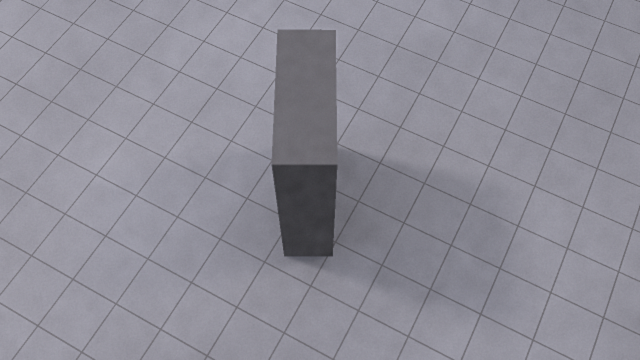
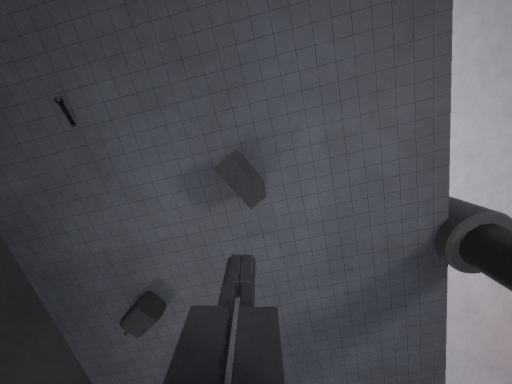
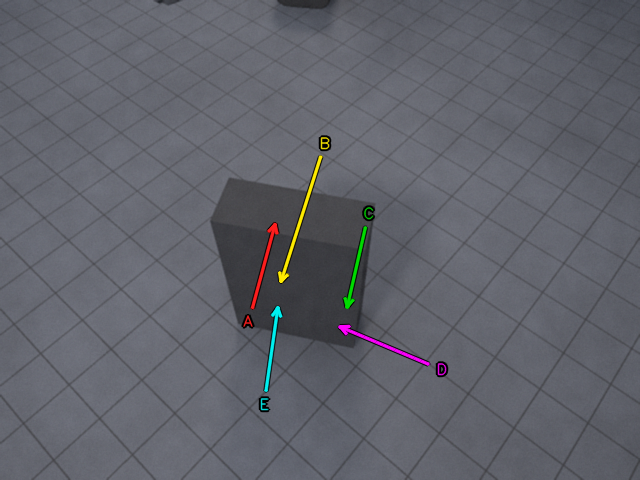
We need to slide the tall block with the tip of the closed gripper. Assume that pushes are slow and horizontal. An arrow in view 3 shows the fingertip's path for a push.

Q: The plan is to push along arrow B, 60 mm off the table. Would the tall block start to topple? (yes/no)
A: yes
